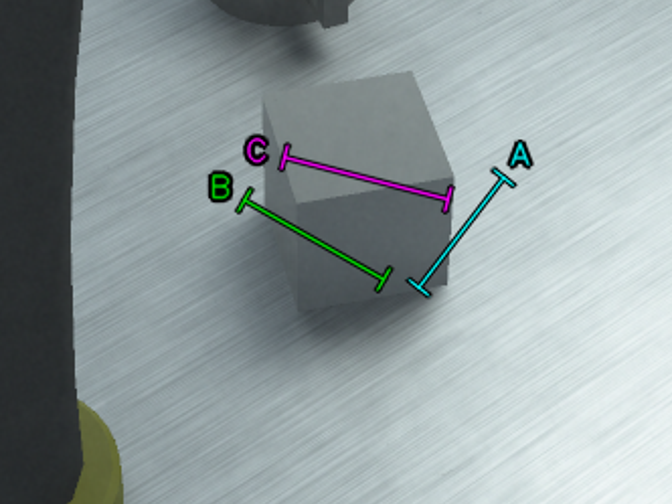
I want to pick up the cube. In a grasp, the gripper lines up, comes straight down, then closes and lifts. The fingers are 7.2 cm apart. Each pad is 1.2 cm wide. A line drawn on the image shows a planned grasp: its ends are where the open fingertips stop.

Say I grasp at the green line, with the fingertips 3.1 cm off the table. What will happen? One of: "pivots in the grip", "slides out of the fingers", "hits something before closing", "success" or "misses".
slides out of the fingers
